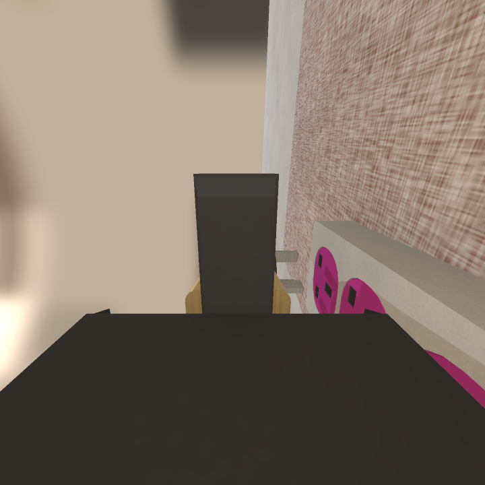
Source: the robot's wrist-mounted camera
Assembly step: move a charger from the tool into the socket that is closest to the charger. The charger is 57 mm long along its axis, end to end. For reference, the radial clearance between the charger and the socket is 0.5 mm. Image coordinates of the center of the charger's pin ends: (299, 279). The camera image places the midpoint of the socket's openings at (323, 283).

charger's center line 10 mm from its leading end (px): (283, 279)
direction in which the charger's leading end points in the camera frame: [1.00, 0.00, 0.00]
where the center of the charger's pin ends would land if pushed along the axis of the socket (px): (320, 279)
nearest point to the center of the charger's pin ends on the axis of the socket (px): (301, 283)
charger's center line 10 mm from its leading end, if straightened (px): (283, 279)
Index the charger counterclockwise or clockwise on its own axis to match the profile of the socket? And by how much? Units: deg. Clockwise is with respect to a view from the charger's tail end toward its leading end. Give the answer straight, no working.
7.5 degrees counterclockwise
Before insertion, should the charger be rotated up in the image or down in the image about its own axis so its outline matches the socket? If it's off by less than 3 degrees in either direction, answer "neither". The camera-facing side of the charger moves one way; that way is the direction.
up
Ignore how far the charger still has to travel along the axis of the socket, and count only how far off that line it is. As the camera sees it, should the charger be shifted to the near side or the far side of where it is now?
the near side
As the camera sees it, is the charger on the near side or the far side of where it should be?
the far side
